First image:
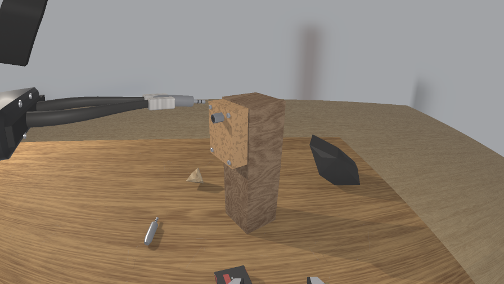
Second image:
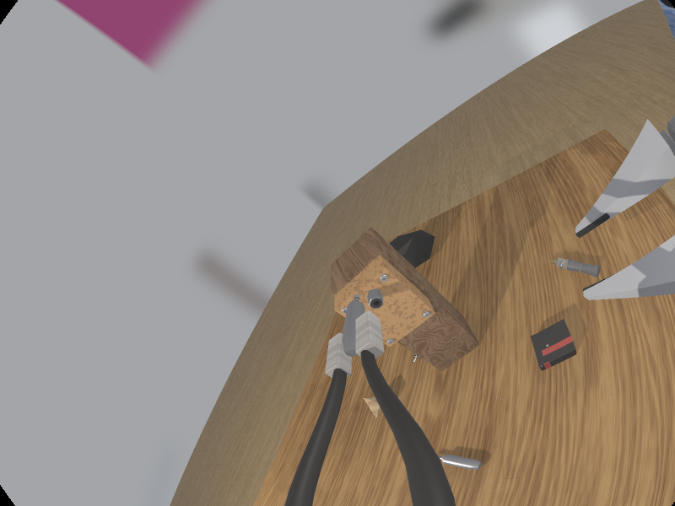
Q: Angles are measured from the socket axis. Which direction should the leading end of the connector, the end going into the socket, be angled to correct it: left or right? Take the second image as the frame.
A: left

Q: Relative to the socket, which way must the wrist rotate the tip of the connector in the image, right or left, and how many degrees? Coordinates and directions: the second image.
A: Left, 6 degrees

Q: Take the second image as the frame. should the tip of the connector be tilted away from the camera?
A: no

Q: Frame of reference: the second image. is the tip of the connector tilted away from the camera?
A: yes

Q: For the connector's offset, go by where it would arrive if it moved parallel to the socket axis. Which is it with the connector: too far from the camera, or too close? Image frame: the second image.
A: Too close to the camera, 14.3 mm.

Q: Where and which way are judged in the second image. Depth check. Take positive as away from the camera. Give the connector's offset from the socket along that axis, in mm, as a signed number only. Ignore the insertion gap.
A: -14.3

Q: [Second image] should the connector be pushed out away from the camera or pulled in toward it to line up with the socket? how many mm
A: pushed out away from the camera, 14.3 mm

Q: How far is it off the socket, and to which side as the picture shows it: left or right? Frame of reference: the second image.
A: 11.3 mm to the left

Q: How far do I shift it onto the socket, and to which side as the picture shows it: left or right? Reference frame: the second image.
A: 11.3 mm to the right

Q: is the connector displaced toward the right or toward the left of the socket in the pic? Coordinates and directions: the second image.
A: toward the left
